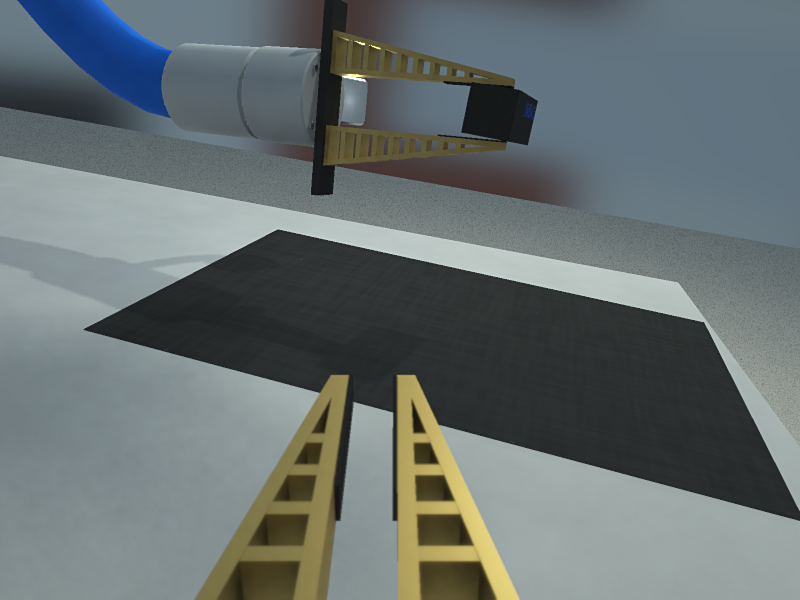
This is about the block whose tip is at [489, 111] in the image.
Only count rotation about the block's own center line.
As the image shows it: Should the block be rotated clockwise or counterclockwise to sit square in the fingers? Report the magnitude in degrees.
counterclockwise, 5°
